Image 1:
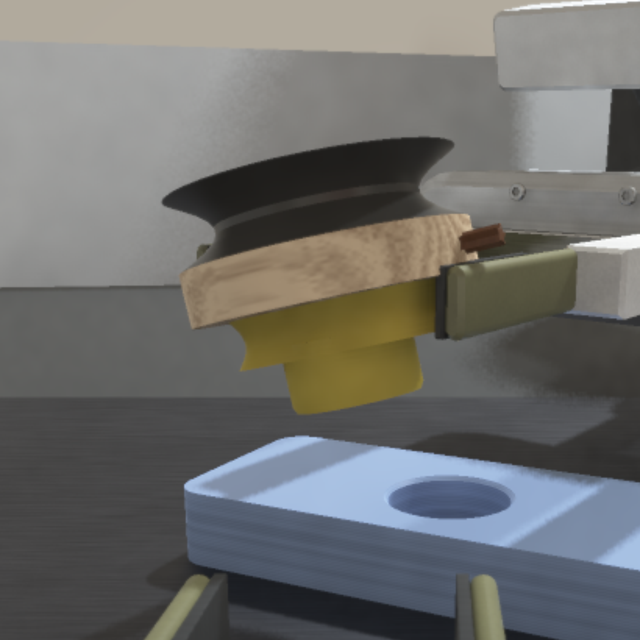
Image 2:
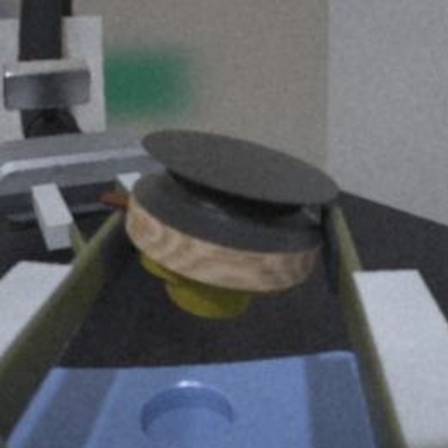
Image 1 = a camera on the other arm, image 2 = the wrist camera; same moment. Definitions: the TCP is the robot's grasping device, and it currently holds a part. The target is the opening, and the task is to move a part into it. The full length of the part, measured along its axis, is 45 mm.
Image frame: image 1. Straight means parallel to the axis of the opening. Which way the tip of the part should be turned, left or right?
It should be turned to the left.
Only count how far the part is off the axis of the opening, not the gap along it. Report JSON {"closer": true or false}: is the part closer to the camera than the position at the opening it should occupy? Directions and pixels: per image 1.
{"closer": true}
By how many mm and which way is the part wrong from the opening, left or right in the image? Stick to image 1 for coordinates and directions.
19.2 mm left
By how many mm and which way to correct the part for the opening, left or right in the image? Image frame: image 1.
19.2 mm right
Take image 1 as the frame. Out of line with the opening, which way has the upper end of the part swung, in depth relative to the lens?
Away from the lens
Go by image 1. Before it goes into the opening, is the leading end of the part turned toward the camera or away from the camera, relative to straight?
toward
